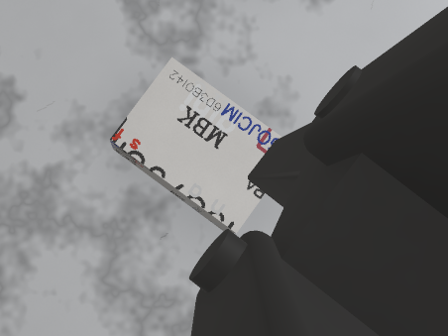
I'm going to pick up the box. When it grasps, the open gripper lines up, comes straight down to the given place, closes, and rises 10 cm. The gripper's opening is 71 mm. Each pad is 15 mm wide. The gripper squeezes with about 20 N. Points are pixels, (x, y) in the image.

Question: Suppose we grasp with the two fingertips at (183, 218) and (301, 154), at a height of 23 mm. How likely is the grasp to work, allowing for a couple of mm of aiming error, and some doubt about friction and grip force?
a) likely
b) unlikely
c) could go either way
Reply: c
